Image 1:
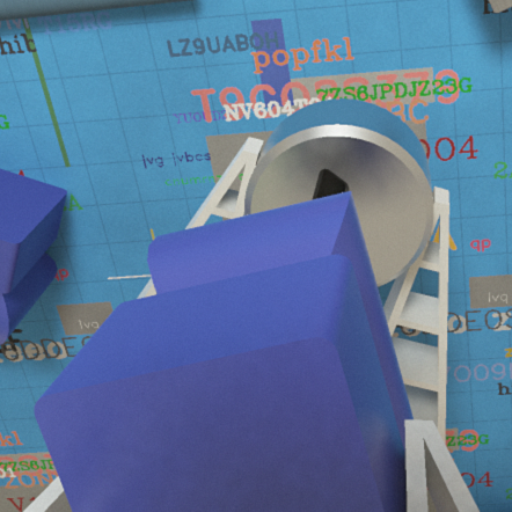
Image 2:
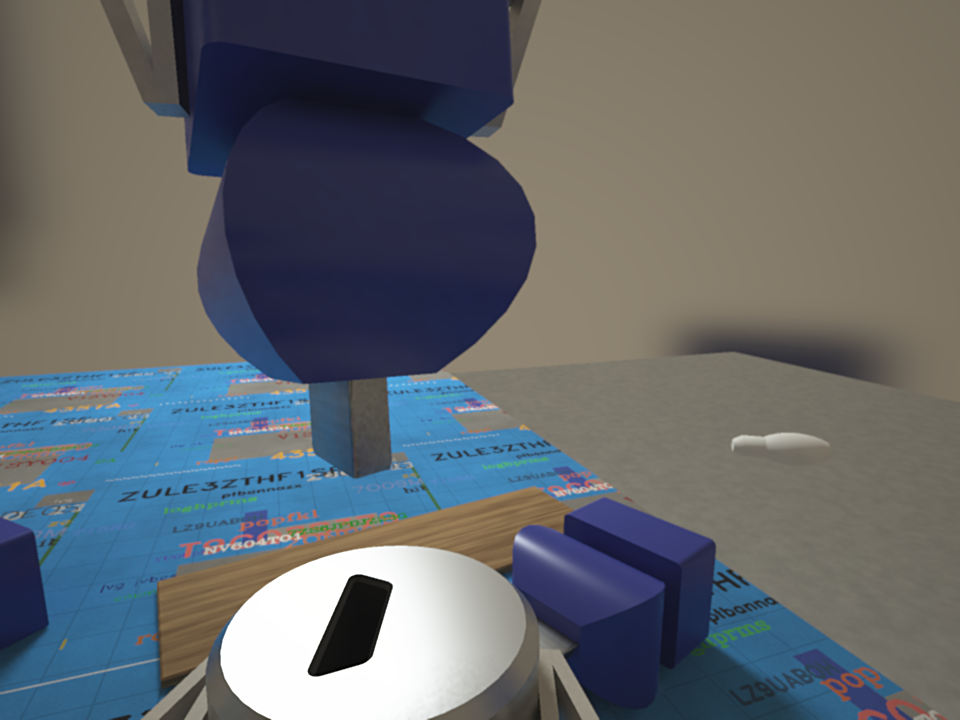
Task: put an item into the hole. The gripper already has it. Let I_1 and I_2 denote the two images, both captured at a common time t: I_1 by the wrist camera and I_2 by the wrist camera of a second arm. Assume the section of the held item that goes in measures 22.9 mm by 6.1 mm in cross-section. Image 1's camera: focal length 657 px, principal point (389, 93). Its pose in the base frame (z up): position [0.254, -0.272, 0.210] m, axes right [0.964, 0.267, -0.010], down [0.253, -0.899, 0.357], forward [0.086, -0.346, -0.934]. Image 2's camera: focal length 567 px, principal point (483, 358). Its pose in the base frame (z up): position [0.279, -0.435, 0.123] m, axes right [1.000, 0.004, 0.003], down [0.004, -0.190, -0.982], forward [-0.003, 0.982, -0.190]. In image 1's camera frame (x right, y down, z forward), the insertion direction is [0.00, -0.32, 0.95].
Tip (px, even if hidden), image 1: (314, 272)
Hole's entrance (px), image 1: (324, 215)
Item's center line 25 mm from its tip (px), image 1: (294, 337)
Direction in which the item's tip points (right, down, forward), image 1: [0.02, -0.19, 0.98]
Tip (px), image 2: (351, 461)
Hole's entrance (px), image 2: (357, 617)
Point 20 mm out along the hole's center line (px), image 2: (352, 489)
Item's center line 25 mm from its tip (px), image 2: (340, 285)
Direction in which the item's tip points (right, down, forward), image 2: [0.06, 1.00, 0.03]
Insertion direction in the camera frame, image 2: [0.00, 0.99, 0.15]
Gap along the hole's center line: 0.0242 m
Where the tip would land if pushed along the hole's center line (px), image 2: (357, 617)
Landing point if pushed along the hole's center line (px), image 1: (324, 215)
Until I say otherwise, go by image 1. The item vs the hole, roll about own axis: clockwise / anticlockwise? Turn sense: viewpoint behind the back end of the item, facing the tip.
Anticlockwise
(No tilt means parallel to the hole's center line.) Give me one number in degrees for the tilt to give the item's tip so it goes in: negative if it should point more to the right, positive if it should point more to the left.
+3°
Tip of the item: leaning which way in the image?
Right
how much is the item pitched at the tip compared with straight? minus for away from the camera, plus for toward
-7°
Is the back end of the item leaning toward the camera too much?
Yes
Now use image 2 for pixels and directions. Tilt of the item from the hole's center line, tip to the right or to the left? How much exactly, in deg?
1 degree right
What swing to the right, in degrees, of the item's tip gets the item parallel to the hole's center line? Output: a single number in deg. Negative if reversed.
-1
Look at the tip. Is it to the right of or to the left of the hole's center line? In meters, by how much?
0.0000 m
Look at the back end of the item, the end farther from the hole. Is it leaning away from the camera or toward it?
Away
